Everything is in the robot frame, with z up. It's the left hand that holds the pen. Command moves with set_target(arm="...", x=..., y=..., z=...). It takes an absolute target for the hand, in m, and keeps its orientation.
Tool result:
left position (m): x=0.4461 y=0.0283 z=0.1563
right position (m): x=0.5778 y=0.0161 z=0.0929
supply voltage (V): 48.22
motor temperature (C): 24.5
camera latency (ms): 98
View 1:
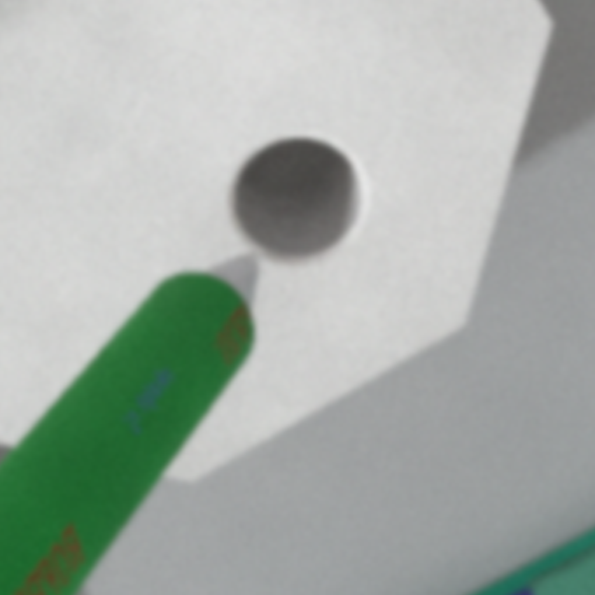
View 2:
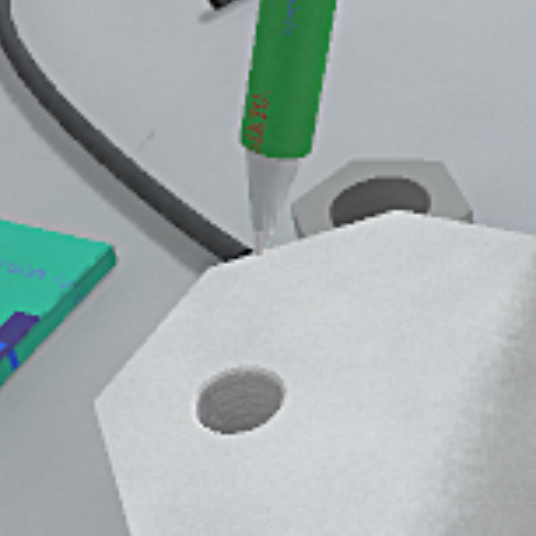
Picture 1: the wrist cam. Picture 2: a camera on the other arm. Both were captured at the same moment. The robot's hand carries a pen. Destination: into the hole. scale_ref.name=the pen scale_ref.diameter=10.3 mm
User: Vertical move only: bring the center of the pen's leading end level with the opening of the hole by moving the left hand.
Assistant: set_target(arm="left", x=0.4461, y=0.0283, z=0.1281)

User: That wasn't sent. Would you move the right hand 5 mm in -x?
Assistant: set_target(arm="right", x=0.5728, y=0.0161, z=0.0929)
